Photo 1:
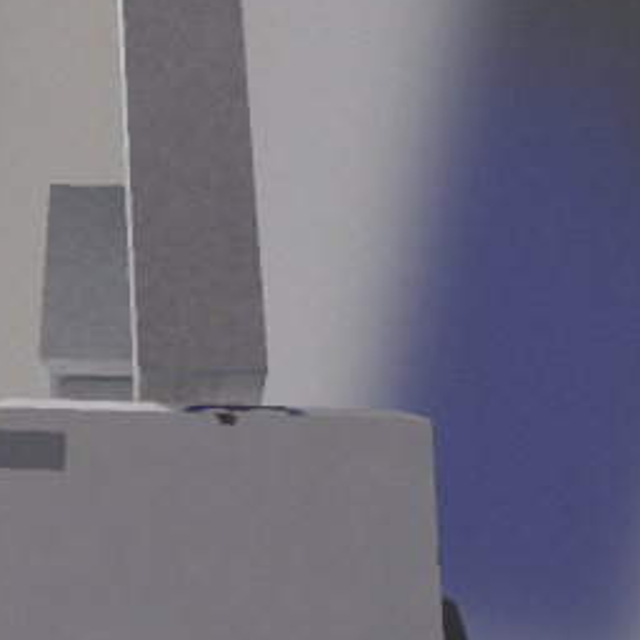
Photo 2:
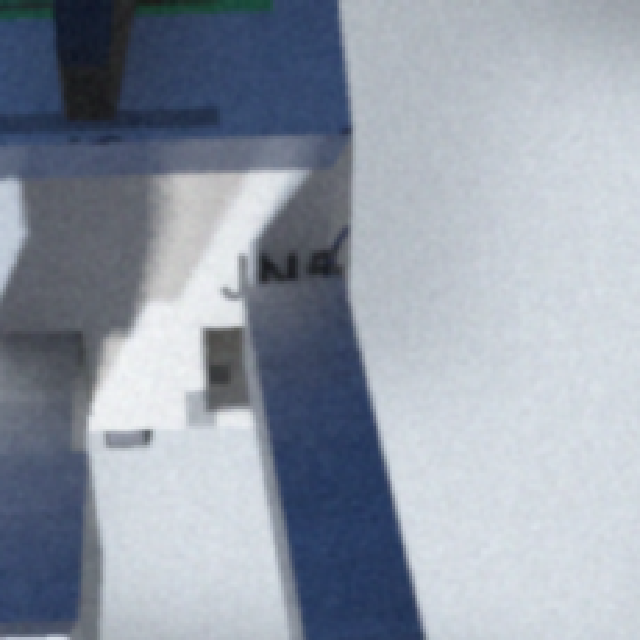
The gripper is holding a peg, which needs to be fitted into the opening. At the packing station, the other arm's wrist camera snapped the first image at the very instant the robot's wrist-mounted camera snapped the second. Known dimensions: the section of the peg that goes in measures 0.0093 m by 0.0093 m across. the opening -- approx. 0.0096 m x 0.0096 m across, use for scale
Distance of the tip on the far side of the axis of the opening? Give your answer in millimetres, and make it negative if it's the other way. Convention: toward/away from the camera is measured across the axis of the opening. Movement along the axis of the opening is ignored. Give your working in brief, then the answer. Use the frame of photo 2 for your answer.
Photo 2: tip at (292, 320), opening at (254, 368)
Photo 1: tip at (199, 403), opening at (102, 452)
Let g be the gap along the axis, d the offset away from photo 2's camera, and s the offset to the right in photo 2
s ≈ 3.8 mm
In photo 2 it looks -4.2 mm out along the axis: 0.62 g + 0.78 d - 0.02 s = -4.2
In photo 1 it looks 3.9 mm out along the axis: 0.86 g + 0.51 s = 3.9
Solving: g = 2.3 mm, d = -7.1 mm
Final answer: -7.1
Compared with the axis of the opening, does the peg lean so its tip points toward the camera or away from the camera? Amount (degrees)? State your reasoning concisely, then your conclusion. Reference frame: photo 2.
Tip at (292, 320)
30 mm back along its center line: (340, 566)
If it were straight, that would be at (306, 550)
The difference has a component of 19.2 px away from the camera
At about 8.7 px/mm, that's 19.2 / 8.7 = 2.2 mm
Its back end leans asin(2.2 / 30) = 4° that way, so its tip points toward the camera
Final answer: 4 degrees toward
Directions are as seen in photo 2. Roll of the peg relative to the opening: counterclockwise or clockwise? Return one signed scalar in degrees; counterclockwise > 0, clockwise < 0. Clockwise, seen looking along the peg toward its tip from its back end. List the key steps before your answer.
Across its tip, its midline runs from (242, 324) to (342, 315)
Matched to the opening, that would run from (242, 325) to (342, 315)
So it's rolled about 0°
Final answer: 0
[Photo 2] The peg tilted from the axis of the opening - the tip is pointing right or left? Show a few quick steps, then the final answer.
Tip at (292, 320)
30 mm back along its center line: (340, 566)
If it were straight, that would be at (306, 550)
The difference has a component of 34.2 px right
At about 12.2 px/mm, that's 34.2 / 12.2 = 2.8 mm
Its back end leans asin(2.8 / 30) = 5° that way, so its tip points left
Final answer: left
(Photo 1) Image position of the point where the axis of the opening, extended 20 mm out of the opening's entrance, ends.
(111, 241)
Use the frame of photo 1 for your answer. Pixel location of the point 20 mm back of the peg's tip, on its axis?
(186, 175)
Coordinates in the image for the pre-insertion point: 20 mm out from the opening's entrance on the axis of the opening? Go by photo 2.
(259, 512)
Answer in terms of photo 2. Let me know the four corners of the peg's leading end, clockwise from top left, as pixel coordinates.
(242, 284), (344, 274), (340, 354), (243, 363)
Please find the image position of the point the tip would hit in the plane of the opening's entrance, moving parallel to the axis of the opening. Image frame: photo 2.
(291, 305)
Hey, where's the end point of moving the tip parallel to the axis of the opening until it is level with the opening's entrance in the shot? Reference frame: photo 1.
(198, 429)
